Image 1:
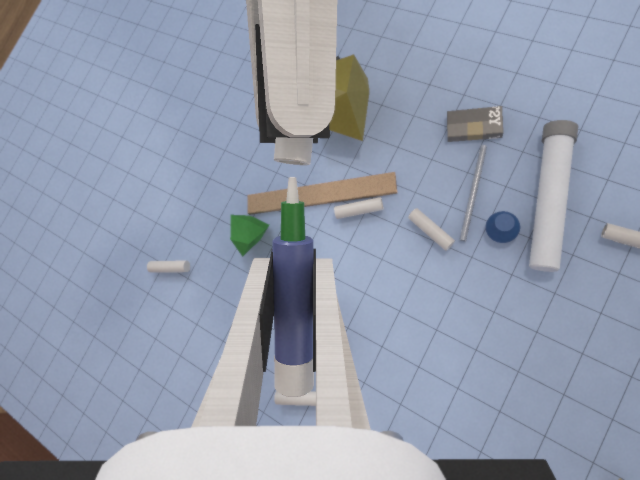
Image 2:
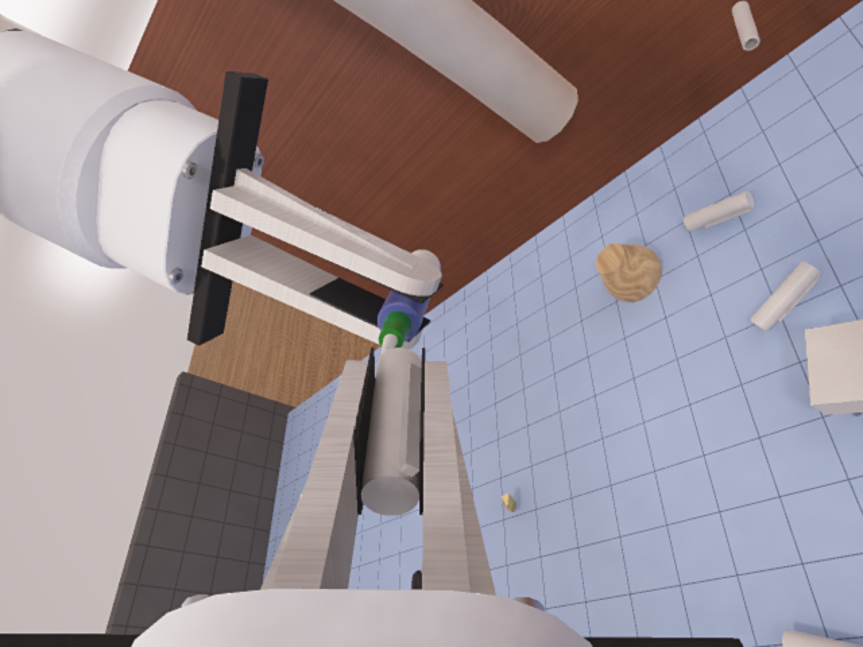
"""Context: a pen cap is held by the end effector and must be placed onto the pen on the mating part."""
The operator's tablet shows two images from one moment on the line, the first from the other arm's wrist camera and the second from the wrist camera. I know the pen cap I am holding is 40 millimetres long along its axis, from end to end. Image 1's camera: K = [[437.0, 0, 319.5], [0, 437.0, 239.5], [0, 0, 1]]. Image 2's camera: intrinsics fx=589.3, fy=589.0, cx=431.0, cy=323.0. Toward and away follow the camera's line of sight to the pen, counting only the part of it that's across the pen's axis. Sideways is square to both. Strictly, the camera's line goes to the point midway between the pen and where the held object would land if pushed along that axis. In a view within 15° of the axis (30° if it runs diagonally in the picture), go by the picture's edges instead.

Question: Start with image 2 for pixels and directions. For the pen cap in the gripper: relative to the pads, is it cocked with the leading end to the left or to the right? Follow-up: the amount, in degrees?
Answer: 0 degrees
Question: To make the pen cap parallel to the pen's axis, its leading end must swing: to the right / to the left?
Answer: Right
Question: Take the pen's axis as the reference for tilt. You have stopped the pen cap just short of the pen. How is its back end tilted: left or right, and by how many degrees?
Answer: Right, 10°
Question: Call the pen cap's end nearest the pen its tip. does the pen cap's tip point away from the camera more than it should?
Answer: no
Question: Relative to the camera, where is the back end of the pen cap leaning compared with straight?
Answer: Away from the camera
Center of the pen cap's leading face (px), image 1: (292, 162)
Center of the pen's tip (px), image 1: (292, 177)
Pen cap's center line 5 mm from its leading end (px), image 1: (293, 145)
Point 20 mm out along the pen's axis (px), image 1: (291, 104)
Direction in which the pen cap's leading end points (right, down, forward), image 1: [-0.11, 0.99, 0.05]
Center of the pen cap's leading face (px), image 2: (399, 365)
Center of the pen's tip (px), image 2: (385, 352)
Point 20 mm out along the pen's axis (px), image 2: (367, 394)
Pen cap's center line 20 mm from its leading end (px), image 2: (395, 421)
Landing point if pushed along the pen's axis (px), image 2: (402, 357)
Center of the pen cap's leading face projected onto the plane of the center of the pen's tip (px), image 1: (292, 176)
